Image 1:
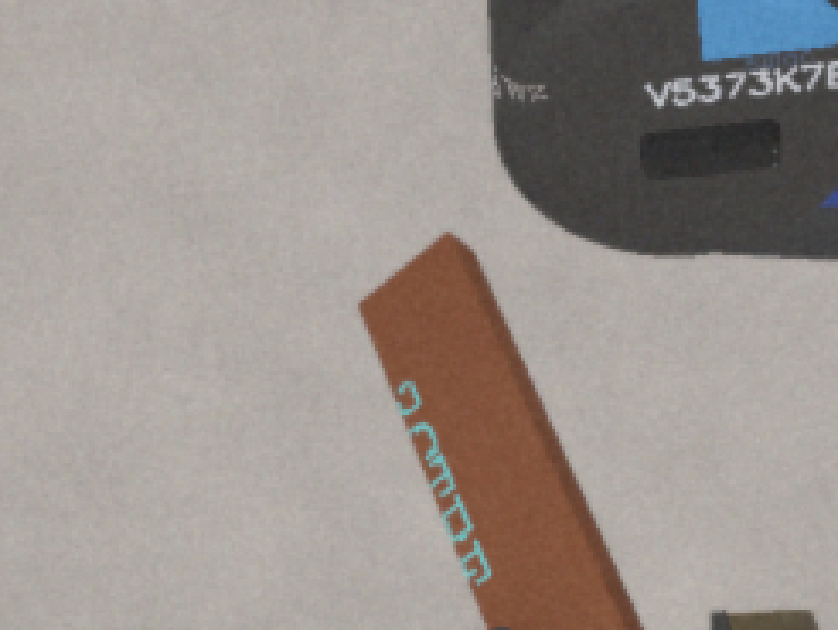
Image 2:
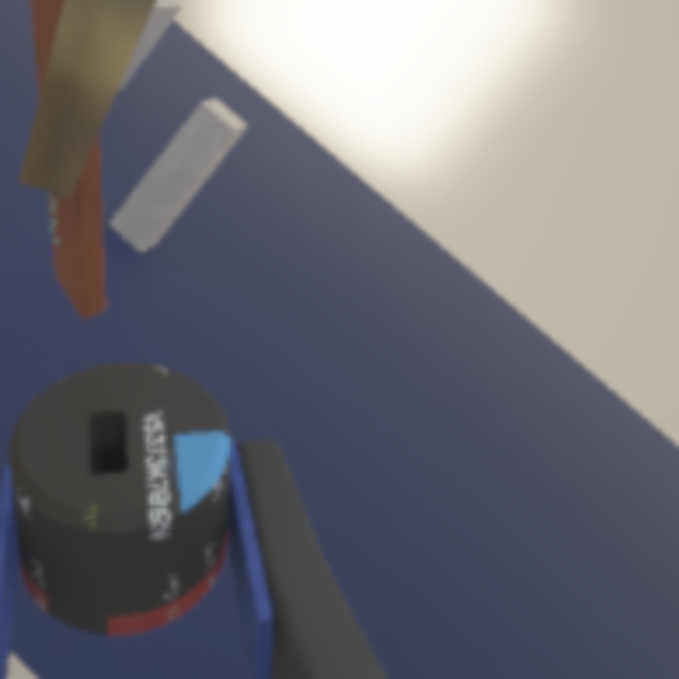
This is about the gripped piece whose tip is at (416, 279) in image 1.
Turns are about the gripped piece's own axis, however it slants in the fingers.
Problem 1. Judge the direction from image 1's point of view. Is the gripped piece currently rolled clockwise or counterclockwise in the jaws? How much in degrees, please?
31 degrees counterclockwise
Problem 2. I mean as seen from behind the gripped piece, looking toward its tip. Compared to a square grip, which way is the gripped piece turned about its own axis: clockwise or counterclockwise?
Counterclockwise
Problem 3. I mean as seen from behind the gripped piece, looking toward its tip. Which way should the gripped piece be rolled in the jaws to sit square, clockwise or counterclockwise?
Clockwise
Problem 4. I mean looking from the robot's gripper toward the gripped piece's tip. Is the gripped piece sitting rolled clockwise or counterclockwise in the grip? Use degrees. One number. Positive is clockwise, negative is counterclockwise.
-31
